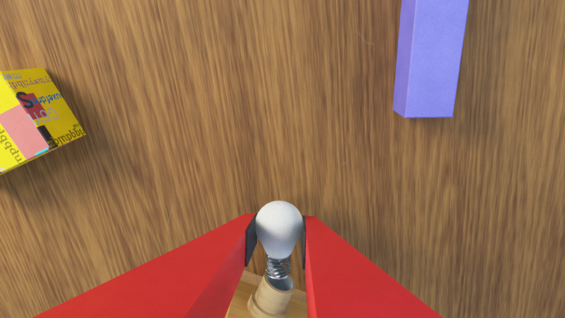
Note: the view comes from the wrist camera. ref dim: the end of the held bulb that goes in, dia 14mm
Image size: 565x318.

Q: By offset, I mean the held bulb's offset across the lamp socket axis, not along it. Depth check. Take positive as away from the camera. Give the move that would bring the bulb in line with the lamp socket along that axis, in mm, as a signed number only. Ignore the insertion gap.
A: -2.4
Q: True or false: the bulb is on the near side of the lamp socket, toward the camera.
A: False
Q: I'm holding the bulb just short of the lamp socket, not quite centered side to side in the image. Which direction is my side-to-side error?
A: Leftward.
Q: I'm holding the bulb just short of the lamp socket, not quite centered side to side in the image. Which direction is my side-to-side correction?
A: Rightward.
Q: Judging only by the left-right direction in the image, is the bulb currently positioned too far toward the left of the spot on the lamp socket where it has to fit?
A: Yes
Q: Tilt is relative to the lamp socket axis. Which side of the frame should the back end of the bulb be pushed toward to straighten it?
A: Right
